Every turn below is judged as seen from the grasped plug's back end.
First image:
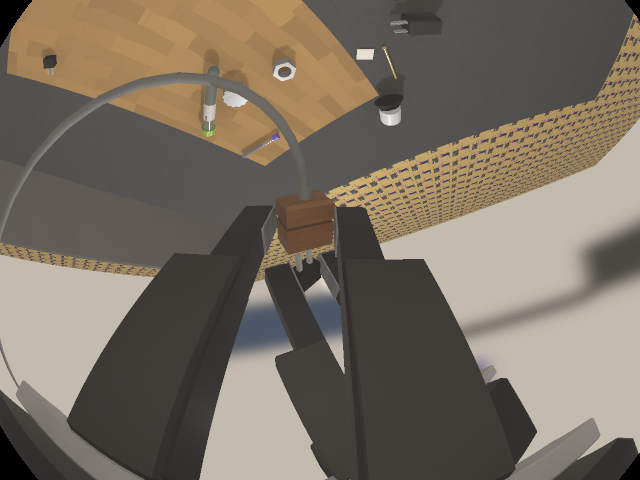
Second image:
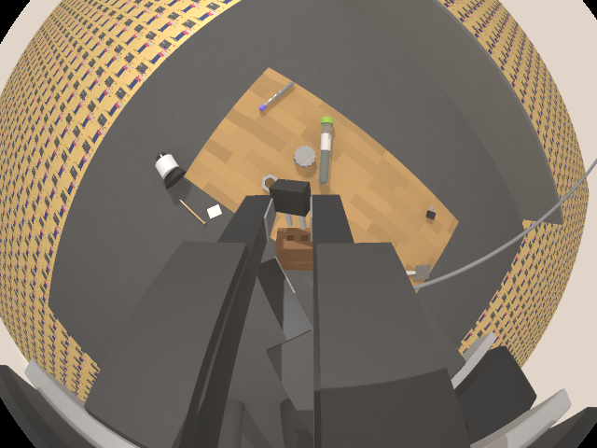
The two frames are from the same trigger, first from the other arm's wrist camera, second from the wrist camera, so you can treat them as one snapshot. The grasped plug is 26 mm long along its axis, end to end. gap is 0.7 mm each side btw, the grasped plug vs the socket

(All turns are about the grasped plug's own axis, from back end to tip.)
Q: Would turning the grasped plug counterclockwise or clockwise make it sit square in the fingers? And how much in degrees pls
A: 21.9° counterclockwise
